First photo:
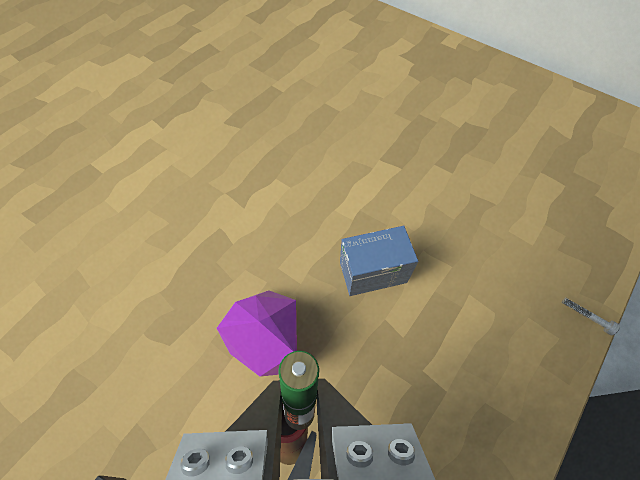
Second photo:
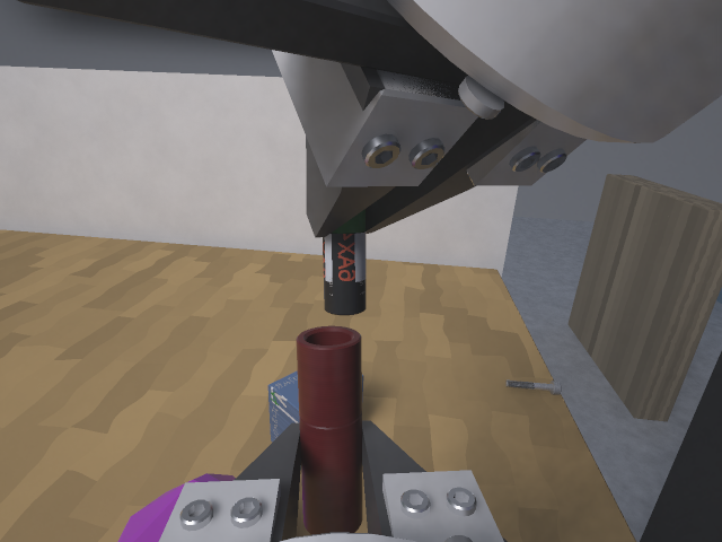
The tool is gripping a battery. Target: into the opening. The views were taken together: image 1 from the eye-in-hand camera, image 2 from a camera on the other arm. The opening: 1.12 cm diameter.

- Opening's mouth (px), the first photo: [286, 417]
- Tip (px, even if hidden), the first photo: [299, 413]
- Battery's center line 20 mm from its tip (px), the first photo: [299, 397]
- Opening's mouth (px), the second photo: [329, 336]
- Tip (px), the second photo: [345, 309]
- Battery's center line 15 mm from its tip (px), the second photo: [344, 250]
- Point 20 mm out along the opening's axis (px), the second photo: [327, 256]
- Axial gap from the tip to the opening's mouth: 5.9 mm
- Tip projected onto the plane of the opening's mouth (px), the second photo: [345, 332]
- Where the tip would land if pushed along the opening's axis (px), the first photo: [299, 417]
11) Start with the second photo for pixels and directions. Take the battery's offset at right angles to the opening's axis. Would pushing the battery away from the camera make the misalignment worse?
Yes
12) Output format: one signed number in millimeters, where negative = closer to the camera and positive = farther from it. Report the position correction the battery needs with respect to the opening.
-2.3
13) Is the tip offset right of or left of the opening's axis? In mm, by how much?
Right, 4.2 mm
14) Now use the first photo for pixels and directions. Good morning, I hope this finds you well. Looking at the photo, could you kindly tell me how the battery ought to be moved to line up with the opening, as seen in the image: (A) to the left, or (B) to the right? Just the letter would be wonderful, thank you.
A
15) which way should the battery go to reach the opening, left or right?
left
